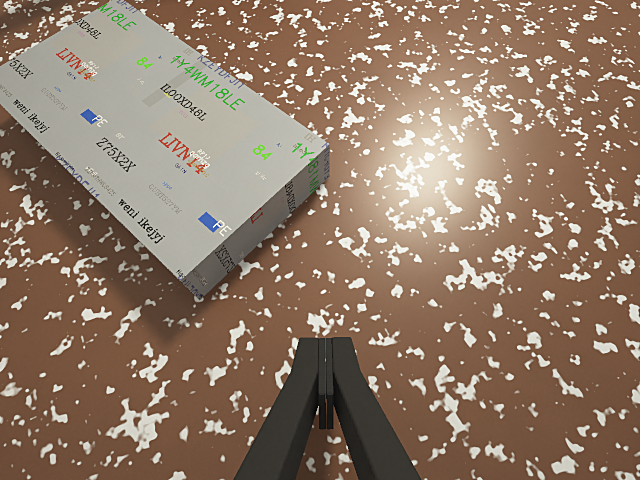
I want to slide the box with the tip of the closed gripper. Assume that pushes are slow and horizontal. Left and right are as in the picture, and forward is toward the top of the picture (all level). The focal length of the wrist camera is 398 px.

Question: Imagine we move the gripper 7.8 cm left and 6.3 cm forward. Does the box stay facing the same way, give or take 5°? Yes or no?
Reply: No

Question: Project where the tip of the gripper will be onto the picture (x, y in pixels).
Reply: (159, 217)

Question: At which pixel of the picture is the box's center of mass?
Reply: (153, 129)
